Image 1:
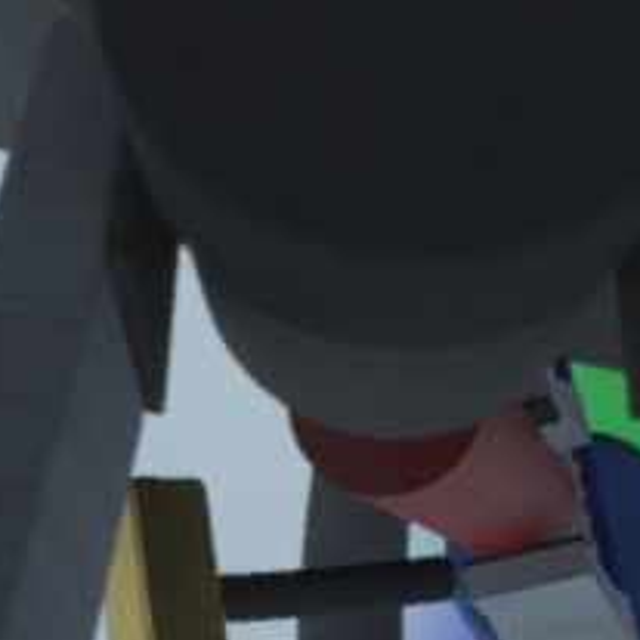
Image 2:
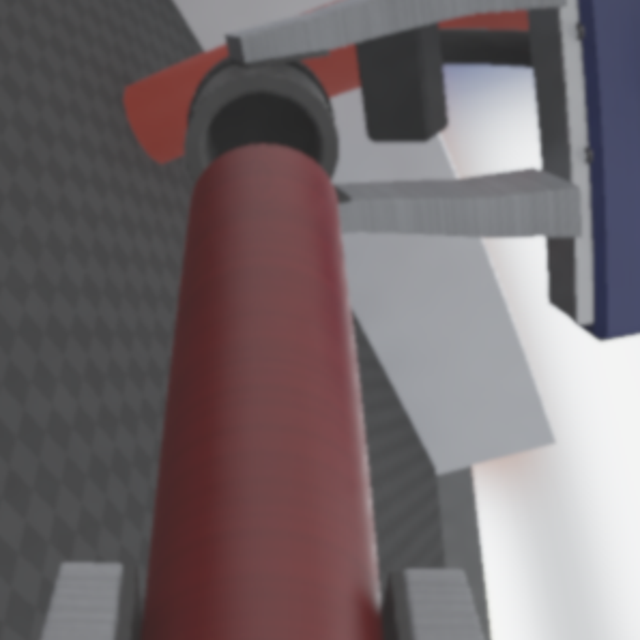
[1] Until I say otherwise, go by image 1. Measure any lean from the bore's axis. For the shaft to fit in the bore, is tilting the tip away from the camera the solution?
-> Yes

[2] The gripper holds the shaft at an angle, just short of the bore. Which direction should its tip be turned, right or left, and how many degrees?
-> Right, 14 degrees

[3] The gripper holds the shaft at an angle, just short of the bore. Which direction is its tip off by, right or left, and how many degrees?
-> Left, 14 degrees
